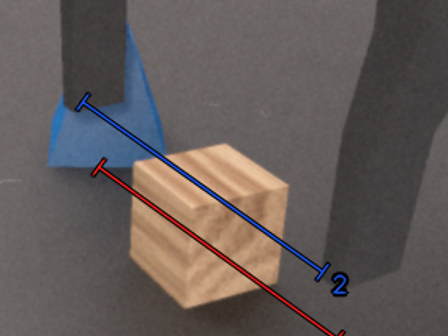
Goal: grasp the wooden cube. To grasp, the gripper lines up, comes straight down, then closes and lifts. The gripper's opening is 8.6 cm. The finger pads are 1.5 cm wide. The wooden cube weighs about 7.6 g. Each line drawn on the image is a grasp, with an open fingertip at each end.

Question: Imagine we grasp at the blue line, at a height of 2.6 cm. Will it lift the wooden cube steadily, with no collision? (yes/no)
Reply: no
